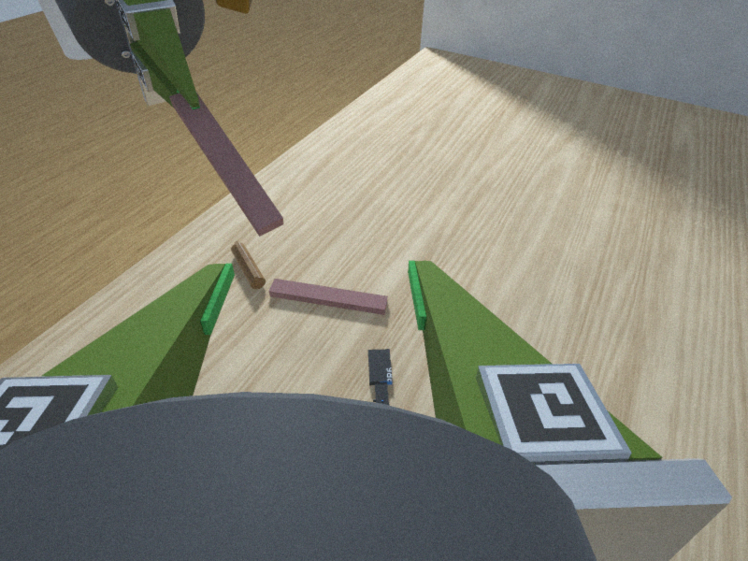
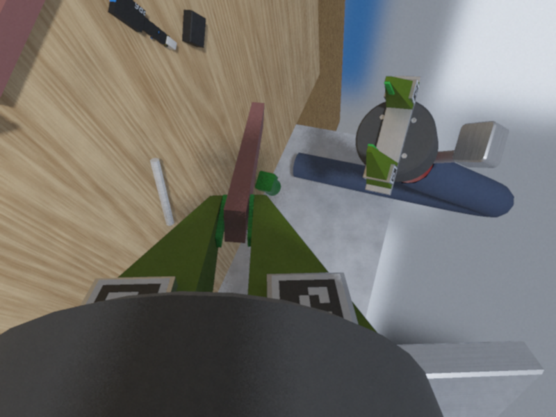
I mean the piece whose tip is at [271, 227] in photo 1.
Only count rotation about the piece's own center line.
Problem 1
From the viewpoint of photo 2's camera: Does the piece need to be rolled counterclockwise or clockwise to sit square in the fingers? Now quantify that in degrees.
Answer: counterclockwise, 4 degrees
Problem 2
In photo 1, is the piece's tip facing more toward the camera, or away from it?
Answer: toward
